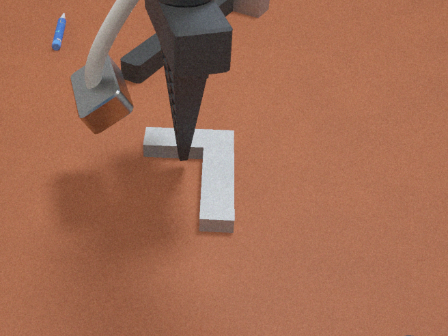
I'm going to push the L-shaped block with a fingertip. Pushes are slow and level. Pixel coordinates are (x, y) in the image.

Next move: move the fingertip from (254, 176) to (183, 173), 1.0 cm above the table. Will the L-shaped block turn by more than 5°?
Yes.
